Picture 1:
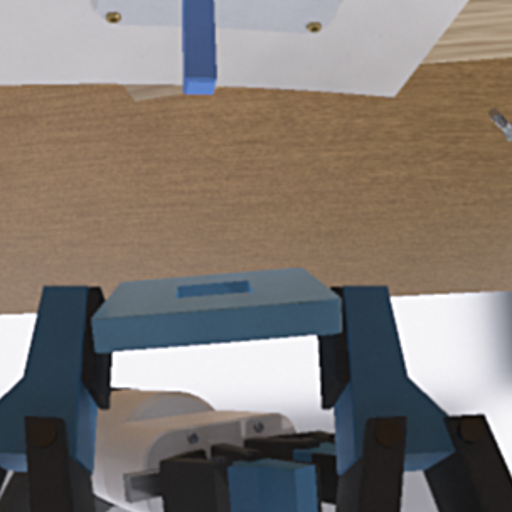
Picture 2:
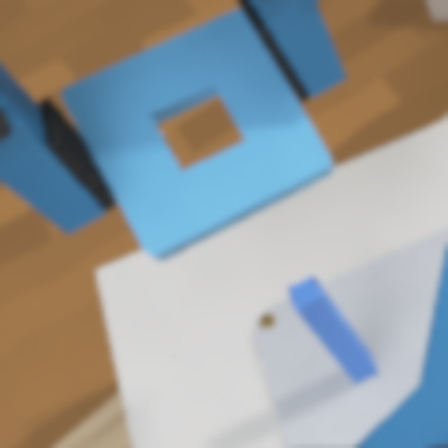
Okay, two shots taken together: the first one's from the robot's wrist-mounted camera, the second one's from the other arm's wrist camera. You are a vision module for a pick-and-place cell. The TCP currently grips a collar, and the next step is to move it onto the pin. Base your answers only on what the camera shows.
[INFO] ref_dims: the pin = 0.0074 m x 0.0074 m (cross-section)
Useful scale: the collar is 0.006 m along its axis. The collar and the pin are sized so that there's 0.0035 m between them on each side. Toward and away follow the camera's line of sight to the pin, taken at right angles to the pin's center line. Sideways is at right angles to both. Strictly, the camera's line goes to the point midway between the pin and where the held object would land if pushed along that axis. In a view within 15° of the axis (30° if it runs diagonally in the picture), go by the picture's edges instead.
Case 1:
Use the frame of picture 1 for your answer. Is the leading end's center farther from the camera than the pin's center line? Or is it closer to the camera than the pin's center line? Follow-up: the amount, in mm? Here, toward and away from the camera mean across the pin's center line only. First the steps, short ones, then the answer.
Picture 1: leading end at (213, 288), pin at (199, 88)
Picture 2: leading end at (204, 137), pin at (303, 291)
Let g be the gap along the axis, d the offset away from picture 1's camera, and s the offset to the right in picture 1
s ≈ 1.7 mm
In picture 1 it looks 38.1 mm out along the axis: 0.87 g + 0.5 d = 38.1
In picture 2 it looks 39.5 mm out along the axis: 0.58 g - 0.81 d - 0.11 s = 39.5
Solving: g = 51.0 mm, d = -12.5 mm
Answer: 12.5 mm closer
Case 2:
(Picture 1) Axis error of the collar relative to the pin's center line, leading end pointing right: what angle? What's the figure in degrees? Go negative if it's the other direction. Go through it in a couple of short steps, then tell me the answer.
Leading end at (213, 288)
10 mm back along its center line: (217, 339)
If it were straight, that would be at (215, 340)
The difference has a component of 2.6 px right
At about 5.18 px/mm, that's 2.6 / 5.18 = 0.5 mm
Its back end leans asin(0.5 / 10) = 3° that way, so its leading end points left
Answer: -3
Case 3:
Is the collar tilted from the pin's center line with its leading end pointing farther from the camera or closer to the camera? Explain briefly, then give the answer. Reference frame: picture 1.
If it were straight, the collar would be seen about 78° from end-on
It's seen about 99° from end-on
Its back end leans 99 - 78 = 21° farther from the camera, so its leading end points closer to the camera
Answer: closer
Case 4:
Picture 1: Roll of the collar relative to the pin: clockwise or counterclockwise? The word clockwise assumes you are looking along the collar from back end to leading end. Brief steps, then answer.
Across its leading end, its midline runs from (106, 297) to (320, 280)
Matched to the pin, that would run from (105, 299) to (316, 278)
So it's rolled about 7° counterclockwise
Answer: counterclockwise
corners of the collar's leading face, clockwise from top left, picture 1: (119, 281), (303, 266), (343, 298), (89, 319)
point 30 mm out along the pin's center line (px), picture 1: (203, 206)
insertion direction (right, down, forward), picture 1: [-0.03, -0.97, 0.22]
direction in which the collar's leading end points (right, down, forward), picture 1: [-0.08, -0.99, -0.15]
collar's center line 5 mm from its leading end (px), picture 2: (198, 129)
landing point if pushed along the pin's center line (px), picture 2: (291, 253)
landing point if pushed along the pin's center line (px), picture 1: (206, 60)
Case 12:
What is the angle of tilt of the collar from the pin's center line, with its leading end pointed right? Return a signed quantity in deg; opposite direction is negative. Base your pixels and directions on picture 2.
0
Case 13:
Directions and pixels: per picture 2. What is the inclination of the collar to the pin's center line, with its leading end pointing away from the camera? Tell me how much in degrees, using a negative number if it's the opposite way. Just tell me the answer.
22
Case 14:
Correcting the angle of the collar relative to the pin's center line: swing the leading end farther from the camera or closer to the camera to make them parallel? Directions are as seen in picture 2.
closer
